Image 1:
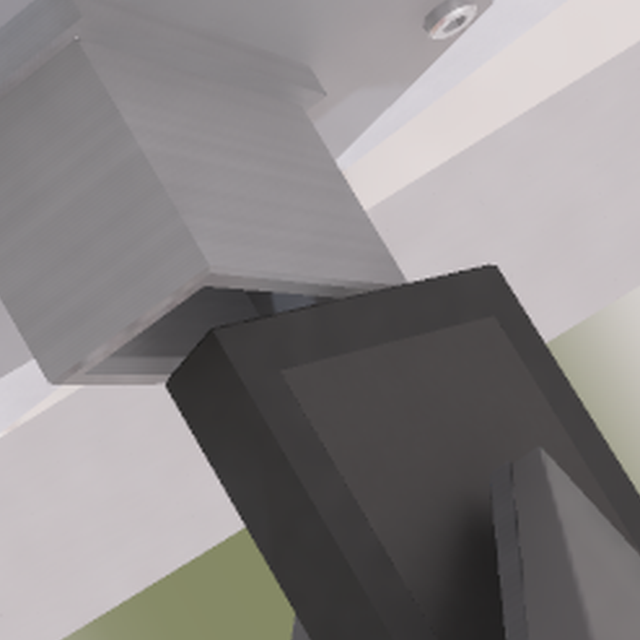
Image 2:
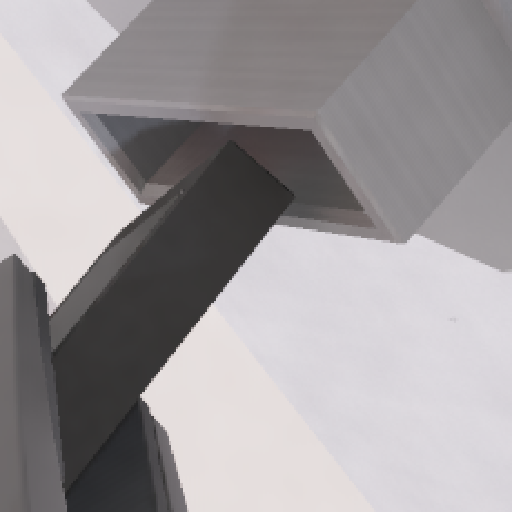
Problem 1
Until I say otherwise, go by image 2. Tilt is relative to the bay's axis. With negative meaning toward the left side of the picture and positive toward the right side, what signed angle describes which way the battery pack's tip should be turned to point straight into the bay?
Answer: +3.3°

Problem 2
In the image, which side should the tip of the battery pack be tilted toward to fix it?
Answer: Right

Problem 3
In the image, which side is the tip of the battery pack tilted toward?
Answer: Left

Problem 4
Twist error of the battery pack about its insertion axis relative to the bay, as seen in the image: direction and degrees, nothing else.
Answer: counterclockwise 24.9°

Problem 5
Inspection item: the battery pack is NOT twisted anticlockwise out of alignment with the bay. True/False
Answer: False

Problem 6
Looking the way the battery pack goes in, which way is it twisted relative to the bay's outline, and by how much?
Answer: Counterclockwise, 24.9°

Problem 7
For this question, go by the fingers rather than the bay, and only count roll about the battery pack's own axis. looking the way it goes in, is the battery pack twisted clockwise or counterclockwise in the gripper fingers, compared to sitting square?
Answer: counterclockwise

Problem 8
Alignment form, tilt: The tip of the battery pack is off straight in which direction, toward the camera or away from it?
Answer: The tip is off straight by 2.8° away from the camera.

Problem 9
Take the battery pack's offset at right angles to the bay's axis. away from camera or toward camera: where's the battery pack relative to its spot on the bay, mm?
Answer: away from camera, 7.3 mm
